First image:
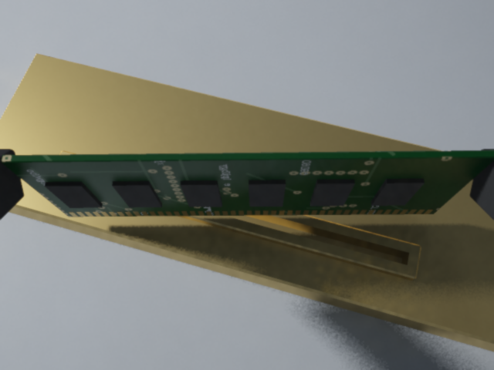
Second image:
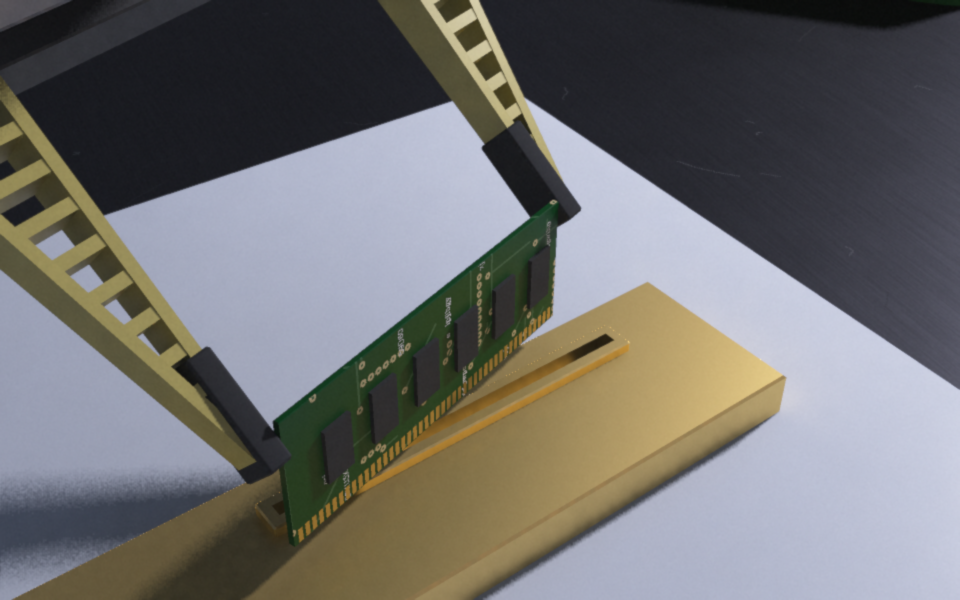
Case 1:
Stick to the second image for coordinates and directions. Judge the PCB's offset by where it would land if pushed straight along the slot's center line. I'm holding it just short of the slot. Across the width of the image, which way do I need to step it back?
To the right.

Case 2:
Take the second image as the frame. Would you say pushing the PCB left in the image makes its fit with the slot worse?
Yes

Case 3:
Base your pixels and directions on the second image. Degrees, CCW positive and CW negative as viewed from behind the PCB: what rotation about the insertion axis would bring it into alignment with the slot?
-16°

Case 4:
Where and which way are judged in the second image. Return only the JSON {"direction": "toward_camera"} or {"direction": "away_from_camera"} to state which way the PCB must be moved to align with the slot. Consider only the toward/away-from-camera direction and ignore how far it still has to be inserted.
{"direction": "away_from_camera"}

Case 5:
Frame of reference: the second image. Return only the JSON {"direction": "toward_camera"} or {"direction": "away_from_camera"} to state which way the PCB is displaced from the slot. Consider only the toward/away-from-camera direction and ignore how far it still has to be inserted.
{"direction": "toward_camera"}

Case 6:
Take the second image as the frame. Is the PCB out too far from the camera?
No
